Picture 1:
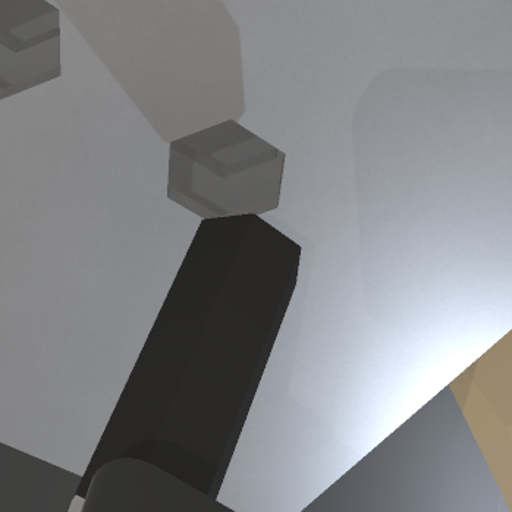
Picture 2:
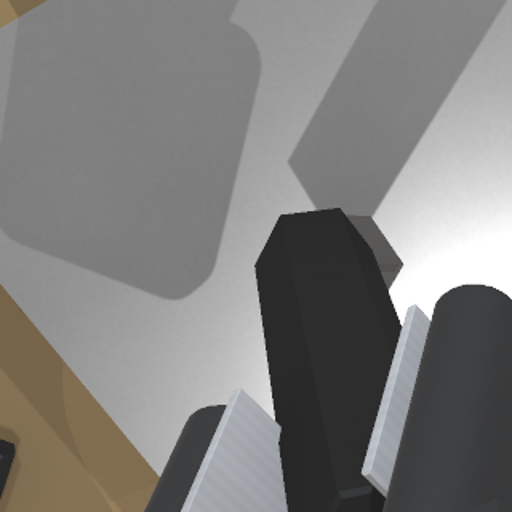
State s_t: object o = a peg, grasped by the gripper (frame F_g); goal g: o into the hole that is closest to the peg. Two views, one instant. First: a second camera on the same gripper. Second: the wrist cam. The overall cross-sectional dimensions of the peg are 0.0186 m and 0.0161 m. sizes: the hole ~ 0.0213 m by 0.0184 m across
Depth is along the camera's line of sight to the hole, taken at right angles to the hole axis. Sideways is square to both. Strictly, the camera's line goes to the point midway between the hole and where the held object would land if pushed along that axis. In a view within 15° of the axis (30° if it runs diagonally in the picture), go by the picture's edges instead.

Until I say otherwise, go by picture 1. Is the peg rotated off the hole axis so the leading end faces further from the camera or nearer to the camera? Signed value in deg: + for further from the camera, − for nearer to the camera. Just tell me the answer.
-12.1
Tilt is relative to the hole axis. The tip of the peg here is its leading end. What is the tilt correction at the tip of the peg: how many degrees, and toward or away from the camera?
12.1° away from the camera
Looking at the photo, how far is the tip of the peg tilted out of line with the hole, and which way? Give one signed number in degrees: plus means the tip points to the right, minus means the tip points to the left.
16.9°
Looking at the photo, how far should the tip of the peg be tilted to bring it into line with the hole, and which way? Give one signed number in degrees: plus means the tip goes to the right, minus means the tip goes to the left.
-16.9°
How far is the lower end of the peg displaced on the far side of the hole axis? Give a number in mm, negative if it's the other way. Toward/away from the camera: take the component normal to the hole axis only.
+5.9
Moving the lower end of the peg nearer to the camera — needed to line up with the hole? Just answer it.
Yes
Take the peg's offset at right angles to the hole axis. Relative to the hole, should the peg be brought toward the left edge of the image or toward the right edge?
It should be brought toward the left edge.
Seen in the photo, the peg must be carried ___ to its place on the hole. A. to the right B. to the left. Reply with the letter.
B
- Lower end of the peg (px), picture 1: [251, 249]
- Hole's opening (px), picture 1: [225, 175]
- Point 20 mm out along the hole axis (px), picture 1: [222, 250]
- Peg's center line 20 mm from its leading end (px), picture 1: [210, 347]
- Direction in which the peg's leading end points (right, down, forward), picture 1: [0.24, -0.77, 0.59]
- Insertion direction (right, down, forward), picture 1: [-0.07, -0.67, 0.74]
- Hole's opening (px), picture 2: [343, 263]
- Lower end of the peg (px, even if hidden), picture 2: [314, 256]
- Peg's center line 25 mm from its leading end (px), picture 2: [330, 319]
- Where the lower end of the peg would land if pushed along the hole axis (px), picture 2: [332, 225]
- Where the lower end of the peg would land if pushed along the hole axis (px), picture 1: [251, 206]
